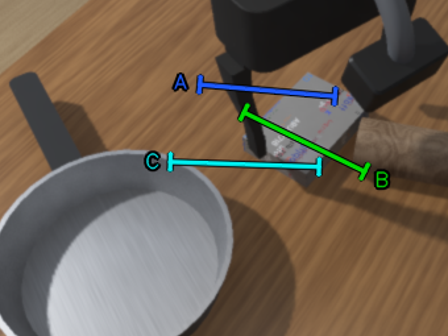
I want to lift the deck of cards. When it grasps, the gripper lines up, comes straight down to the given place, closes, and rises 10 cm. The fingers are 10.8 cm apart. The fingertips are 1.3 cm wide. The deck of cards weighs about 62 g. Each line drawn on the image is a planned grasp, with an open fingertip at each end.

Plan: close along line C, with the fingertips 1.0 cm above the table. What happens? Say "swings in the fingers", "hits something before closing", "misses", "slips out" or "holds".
hits something before closing
